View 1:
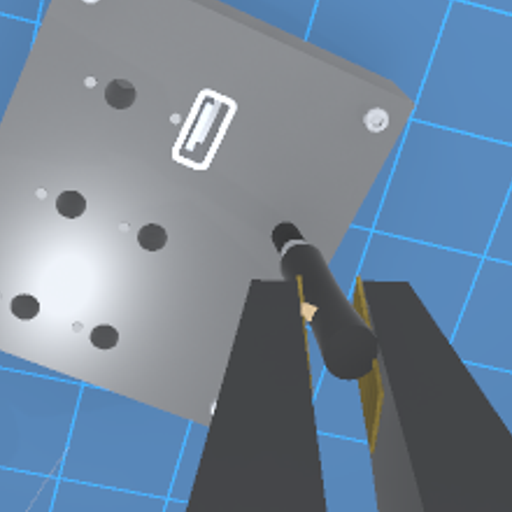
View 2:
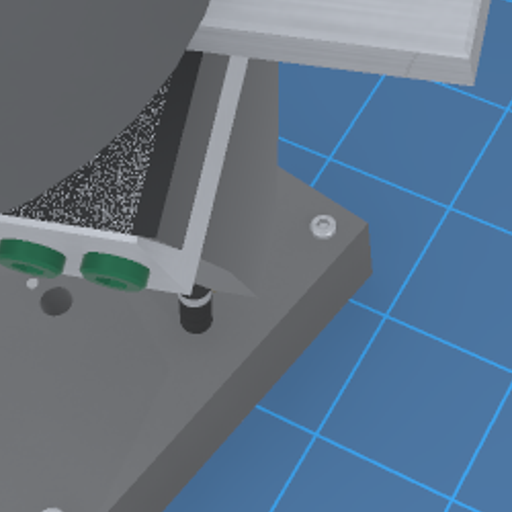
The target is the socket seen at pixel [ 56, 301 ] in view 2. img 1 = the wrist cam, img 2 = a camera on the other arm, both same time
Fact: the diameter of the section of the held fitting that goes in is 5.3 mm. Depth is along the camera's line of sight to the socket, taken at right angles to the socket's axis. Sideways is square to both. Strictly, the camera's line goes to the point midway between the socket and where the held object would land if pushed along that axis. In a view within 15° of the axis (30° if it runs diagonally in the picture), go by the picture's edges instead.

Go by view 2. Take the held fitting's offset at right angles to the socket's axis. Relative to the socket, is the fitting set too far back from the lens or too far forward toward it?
Too far forward toward the lens, 15 mm.

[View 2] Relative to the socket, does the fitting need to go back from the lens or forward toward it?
Back from the lens, 15 mm.

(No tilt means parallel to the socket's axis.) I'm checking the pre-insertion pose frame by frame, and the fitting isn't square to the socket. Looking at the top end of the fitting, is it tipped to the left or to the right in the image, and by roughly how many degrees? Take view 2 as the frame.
To the right, about 8°

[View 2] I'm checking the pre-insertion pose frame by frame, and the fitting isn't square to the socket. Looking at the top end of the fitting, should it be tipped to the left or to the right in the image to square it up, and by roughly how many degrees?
To the left, about 8°

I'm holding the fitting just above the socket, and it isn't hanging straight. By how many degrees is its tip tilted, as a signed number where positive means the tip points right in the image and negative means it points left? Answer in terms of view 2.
-8°

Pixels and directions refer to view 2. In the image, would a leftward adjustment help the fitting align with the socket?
Yes

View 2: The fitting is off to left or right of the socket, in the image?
Right
